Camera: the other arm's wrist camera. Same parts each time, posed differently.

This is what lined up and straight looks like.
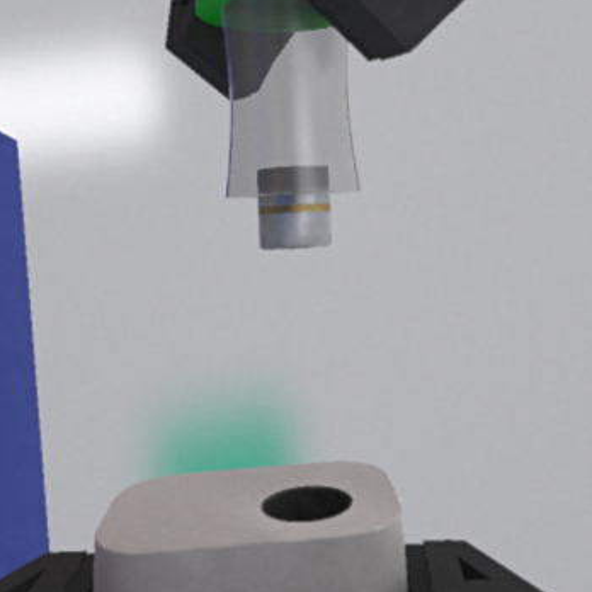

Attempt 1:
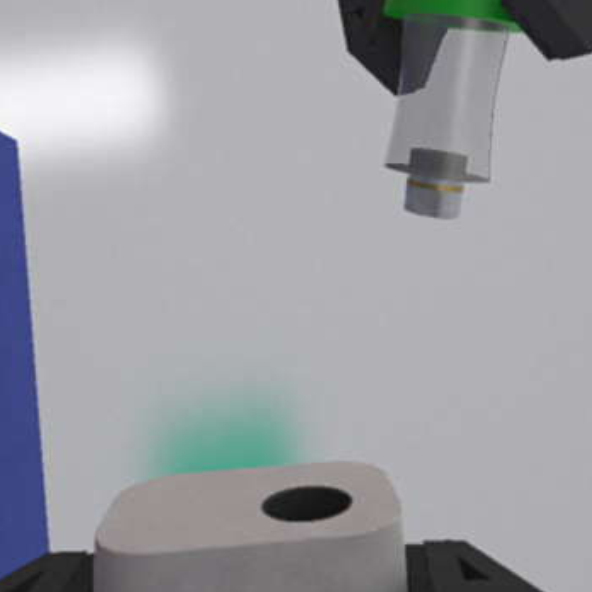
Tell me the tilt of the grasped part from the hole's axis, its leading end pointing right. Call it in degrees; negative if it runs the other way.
-11

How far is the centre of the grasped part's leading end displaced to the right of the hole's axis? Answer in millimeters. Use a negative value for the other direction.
18

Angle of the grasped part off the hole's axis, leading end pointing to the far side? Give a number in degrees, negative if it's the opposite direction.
10
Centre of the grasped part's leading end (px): (431, 213)
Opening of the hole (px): (306, 502)
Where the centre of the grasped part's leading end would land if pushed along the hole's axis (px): (448, 430)

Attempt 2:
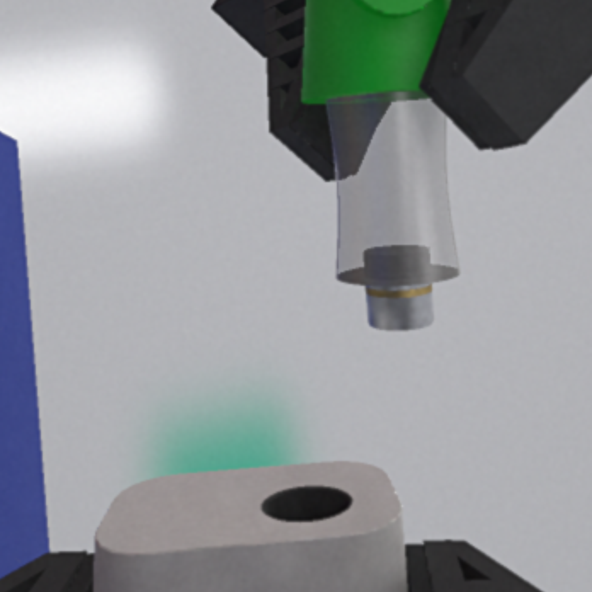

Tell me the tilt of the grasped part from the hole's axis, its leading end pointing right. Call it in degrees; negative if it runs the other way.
0

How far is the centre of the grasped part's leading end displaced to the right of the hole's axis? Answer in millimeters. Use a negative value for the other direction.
12

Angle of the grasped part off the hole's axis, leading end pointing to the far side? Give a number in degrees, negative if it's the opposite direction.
5
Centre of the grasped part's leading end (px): (400, 322)
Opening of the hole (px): (306, 502)
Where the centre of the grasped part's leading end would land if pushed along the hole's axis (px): (410, 466)

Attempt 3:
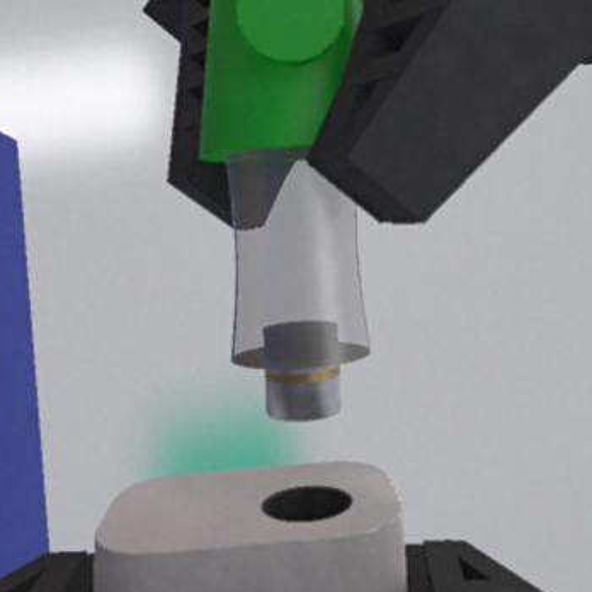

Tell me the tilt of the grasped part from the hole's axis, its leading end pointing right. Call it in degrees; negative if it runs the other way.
0

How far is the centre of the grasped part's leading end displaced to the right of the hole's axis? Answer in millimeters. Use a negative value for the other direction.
0

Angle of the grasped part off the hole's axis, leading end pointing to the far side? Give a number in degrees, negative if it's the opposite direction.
0
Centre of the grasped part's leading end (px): (304, 411)
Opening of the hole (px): (306, 502)
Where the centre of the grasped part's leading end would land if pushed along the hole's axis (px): (307, 502)
